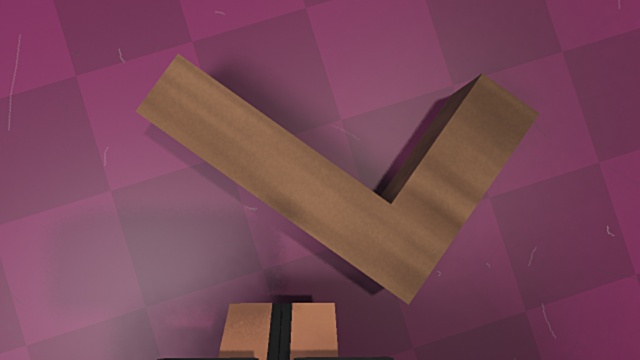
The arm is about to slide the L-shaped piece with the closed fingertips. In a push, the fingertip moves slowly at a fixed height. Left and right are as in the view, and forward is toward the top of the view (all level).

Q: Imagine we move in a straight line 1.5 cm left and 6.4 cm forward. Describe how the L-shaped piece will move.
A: It slides, and turns clockwise by about 30° (seen from above).

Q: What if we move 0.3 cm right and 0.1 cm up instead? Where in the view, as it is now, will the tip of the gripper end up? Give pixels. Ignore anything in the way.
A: (294, 316)
